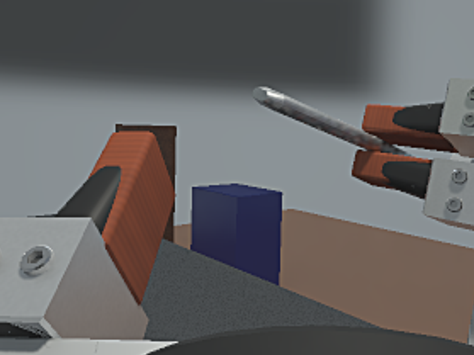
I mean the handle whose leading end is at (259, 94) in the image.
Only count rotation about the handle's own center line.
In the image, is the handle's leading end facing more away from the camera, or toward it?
Toward
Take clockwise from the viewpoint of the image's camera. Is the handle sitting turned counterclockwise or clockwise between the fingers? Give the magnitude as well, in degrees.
15.7° clockwise
